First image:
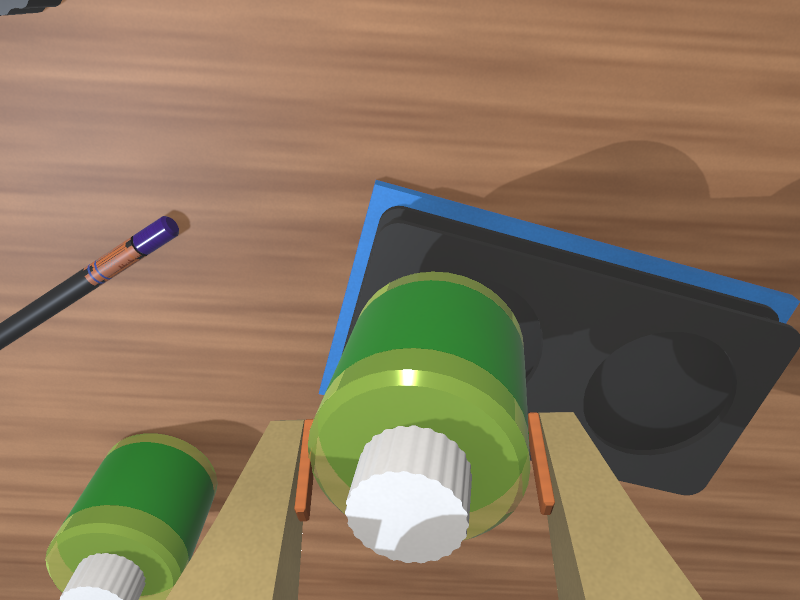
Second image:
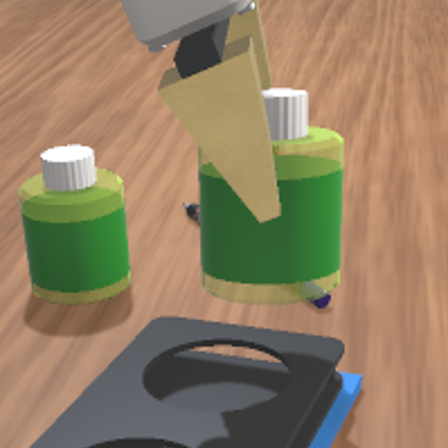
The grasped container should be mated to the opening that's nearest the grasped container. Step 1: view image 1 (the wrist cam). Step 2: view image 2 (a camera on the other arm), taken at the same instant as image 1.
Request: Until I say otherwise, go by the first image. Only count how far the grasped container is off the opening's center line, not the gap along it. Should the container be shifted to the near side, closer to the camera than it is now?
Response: No
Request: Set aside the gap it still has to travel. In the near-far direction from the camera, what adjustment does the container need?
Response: Move it farther from the camera.
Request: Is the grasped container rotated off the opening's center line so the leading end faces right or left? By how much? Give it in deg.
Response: right, 8.0°
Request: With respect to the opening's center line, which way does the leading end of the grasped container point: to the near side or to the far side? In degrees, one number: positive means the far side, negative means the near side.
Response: 1.3
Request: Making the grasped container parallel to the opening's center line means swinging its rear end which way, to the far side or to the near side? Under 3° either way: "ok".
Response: ok
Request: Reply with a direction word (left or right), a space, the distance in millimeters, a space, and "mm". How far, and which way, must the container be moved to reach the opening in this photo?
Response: right 7.1 mm
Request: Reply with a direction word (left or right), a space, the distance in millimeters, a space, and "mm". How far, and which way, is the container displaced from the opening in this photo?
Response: left 7.1 mm
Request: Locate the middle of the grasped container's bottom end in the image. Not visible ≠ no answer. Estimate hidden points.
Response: (438, 345)
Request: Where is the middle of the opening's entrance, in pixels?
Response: (464, 348)
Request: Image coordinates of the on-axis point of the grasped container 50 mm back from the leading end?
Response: (412, 483)
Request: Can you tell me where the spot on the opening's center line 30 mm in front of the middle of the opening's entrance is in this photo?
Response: (473, 408)
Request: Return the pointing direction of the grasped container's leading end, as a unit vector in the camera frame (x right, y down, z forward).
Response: [0.15, -0.45, 0.88]
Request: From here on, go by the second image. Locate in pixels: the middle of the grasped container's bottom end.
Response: (270, 286)
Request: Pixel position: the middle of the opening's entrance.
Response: (216, 373)
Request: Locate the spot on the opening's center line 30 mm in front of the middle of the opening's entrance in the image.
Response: (212, 288)
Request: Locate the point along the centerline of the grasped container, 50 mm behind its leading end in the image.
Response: (270, 123)
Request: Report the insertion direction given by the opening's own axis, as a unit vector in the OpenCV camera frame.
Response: [0.06, 0.86, 0.51]
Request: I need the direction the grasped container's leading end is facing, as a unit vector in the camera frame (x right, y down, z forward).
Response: [0.04, 0.92, 0.39]
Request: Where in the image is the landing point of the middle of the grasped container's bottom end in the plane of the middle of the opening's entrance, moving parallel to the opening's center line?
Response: (271, 359)
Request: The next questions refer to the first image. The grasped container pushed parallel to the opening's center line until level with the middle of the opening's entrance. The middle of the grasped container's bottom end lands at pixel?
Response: (434, 299)
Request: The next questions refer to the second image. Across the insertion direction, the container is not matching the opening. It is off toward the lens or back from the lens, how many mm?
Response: Back from the lens, 8.2 mm.
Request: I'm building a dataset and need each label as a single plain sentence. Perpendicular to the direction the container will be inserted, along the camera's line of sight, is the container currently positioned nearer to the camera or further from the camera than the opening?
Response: It is positioned further from the camera.
